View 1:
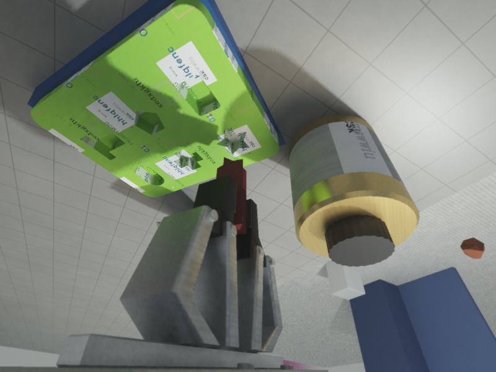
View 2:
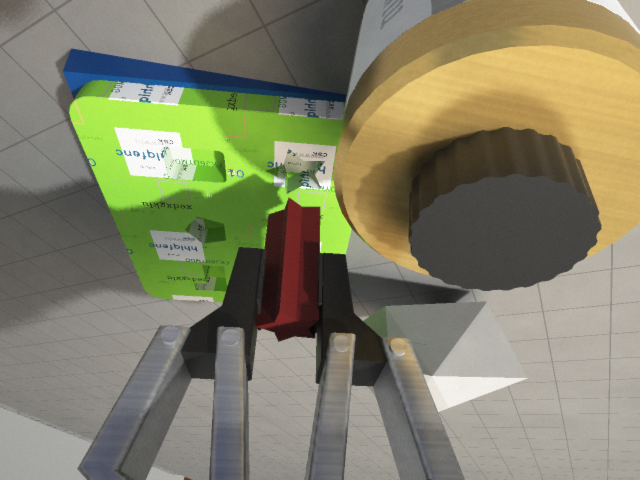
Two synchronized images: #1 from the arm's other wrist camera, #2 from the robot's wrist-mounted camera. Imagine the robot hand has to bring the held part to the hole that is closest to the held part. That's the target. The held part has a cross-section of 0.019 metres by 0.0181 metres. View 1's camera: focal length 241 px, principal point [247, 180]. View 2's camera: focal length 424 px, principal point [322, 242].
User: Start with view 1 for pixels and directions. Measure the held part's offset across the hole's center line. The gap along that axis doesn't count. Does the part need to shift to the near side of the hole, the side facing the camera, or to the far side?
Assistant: near
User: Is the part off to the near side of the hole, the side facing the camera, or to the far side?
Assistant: far
